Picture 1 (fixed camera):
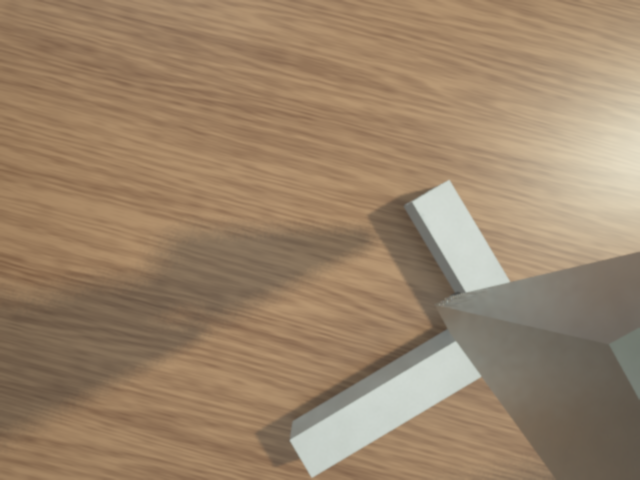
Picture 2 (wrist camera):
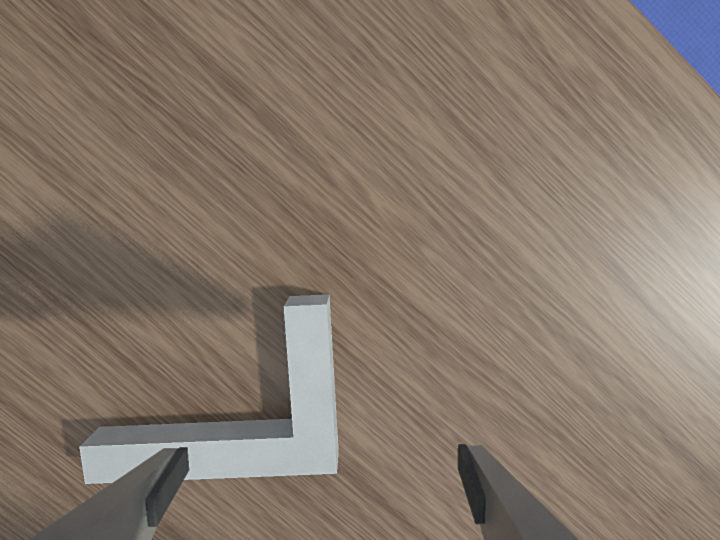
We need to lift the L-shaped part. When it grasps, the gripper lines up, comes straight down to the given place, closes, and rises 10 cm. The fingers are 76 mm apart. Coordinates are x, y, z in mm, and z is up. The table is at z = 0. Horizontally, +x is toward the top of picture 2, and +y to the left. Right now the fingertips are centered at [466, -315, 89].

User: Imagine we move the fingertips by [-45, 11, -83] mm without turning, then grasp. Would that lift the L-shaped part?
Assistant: No

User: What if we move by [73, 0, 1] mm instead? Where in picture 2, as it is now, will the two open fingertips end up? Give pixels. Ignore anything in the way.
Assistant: [172, 200] and [466, 196]

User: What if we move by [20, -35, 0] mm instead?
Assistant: [312, 391] and [587, 388]

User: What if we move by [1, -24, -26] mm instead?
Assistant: [286, 414] and [517, 411]

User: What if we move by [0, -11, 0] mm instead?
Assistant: [227, 458] and [496, 456]
